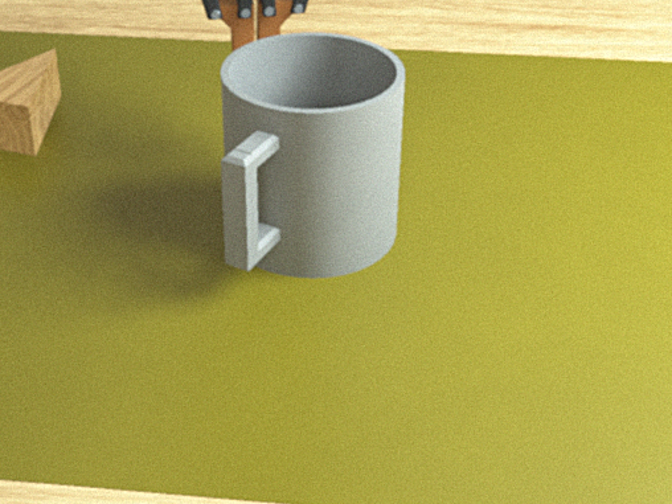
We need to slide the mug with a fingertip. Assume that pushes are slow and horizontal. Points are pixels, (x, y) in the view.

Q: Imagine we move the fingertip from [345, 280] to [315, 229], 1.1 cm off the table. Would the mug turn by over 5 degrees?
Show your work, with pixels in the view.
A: In the view, it goes mostly up.
The center of mass is at [306, 170]. Projected to the push's height, it's at [306, 215].
The push's line passes through the center of mass.
Pushing up, through the center of mass, slides it with almost no turn.
Answer: No
